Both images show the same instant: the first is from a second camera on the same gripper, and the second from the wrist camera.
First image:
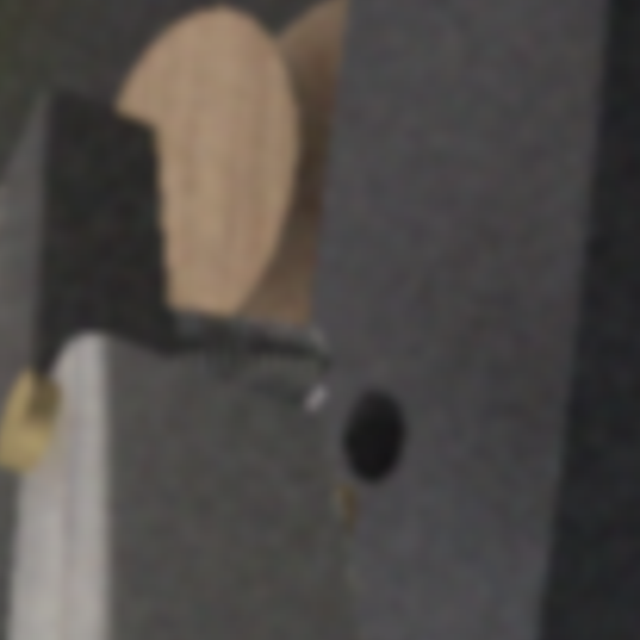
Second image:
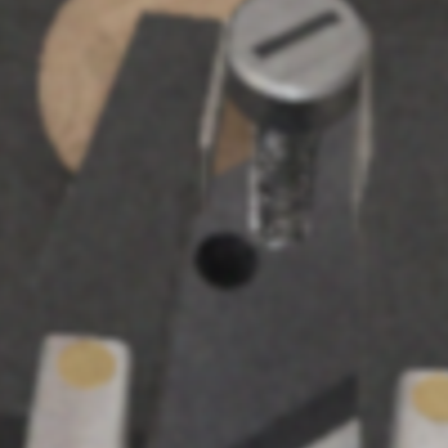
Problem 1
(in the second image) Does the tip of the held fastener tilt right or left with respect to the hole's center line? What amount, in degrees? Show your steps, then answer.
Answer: Tip at [278, 222]
30 mm back along its center line: [291, 91]
If it were straight, that would be at [299, 98]
The difference has a component of 8.7 px left
At about 9.02 px/mm, that's 8.7 / 9.02 = 1.0 mm
Its back end leans asin(1.0 / 30) = 2° that way, so its tip points right
Final answer: 2° right
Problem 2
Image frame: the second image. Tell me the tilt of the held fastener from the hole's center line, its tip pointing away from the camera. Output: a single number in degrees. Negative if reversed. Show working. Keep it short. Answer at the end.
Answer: If it were straight, the held fastener would be seen about 28° from end-on
It's seen about 29° from end-on
Its back end leans 29 - 28 = 1° away from the camera, so its tip points toward the camera
Final answer: -1
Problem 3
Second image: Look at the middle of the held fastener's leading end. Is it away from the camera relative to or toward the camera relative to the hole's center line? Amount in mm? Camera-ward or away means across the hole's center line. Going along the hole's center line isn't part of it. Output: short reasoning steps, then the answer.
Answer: The second image: tip at [278, 222], hole at [226, 260]
The first image: tip at [306, 369], hole at [373, 436]
Let g be the gap along the axis, d the offset away from the second image's camera, and s the offset to the right in the second image
s ≈ 6.4 mm
In the second image it looks 5.5 mm out along the axis: 0.43 g + 0.9 d - 0.04 s = 5.5
In the first image it looks 6.7 mm out along the axis: 0.75 g + 0.51 d - 0.43 s = 6.7
Solving: g = 12.2 mm, d = 0.6 mm
Final answer: 0.6 mm away
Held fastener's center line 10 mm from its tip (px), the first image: [213, 356]
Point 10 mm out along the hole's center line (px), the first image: [292, 427]
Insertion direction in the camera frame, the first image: [0.82, 0.15, 0.56]
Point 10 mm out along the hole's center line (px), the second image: [228, 228]
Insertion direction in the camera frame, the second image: [-0.16, 0.58, 0.80]
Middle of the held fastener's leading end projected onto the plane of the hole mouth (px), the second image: [271, 262]
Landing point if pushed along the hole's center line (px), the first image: [406, 383]
